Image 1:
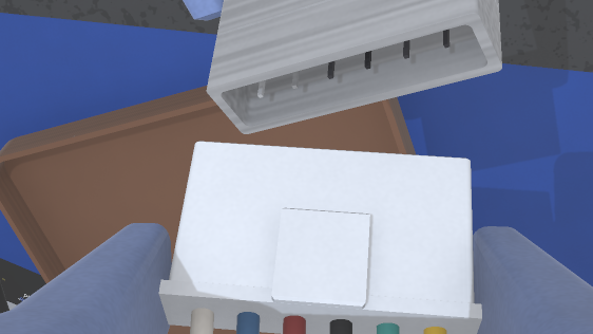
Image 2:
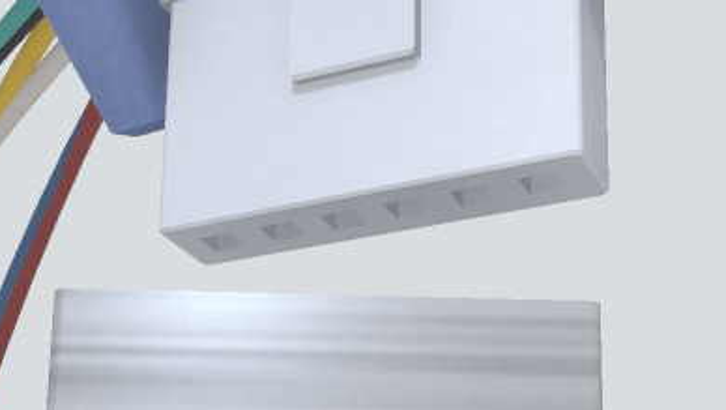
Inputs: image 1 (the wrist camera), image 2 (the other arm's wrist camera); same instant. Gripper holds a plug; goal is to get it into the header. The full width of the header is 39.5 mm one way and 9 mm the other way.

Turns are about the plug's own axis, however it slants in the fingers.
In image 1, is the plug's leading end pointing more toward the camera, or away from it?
Away
